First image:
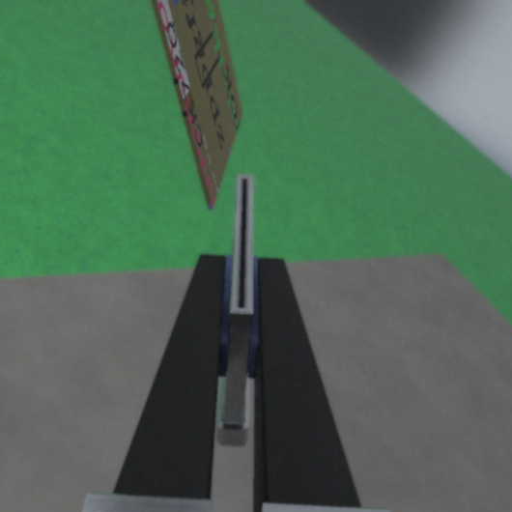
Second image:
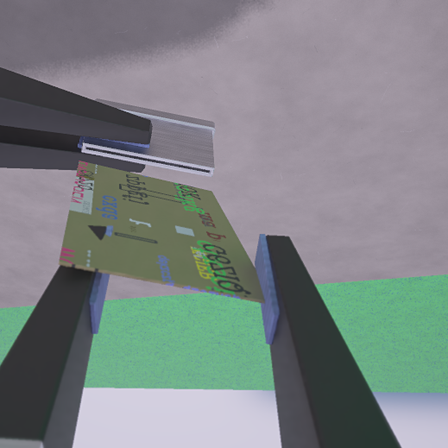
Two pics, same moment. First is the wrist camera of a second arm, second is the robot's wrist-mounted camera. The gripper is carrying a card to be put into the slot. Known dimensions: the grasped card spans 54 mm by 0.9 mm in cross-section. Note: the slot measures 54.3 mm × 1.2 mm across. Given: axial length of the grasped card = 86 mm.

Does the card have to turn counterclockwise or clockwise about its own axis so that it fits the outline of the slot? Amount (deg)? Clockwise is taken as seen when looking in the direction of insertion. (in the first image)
counterclockwise, 5°

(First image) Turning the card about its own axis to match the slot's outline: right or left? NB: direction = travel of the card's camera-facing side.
right

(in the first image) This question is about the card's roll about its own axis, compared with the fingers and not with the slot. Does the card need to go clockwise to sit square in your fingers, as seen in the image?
No

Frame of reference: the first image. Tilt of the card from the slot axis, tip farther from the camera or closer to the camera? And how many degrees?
closer, 5°

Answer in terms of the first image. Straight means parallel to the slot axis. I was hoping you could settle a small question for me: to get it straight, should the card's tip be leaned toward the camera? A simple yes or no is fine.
No

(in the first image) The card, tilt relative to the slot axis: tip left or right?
right

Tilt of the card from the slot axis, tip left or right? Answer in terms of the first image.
right

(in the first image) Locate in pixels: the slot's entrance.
x=243, y=231

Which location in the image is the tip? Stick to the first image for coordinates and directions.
x=228, y=153

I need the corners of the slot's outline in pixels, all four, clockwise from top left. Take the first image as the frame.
x=242, y=179, x=247, y=179, x=244, y=303, x=238, y=302

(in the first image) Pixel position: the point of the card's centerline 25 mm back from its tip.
x=200, y=36

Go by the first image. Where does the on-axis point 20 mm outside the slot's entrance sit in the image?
x=248, y=157

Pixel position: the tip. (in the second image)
x=146, y=177

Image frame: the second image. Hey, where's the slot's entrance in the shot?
x=148, y=160

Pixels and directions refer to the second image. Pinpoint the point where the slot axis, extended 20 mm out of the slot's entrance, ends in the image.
x=144, y=185

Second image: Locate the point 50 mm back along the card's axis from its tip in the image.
x=157, y=226

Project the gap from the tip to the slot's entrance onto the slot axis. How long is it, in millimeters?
20 mm

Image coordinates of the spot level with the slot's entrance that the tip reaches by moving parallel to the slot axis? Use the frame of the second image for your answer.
x=150, y=151

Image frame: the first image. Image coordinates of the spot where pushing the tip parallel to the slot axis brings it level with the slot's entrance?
x=225, y=230

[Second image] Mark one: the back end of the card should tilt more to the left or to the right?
left

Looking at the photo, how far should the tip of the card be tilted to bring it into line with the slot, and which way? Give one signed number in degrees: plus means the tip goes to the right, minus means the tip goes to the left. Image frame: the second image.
6°

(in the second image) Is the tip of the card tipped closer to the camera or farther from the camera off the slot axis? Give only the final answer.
farther

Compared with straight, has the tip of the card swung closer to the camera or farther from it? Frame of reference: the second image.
farther

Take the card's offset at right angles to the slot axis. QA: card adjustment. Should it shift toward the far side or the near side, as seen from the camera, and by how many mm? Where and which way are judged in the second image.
Far side, 4 mm
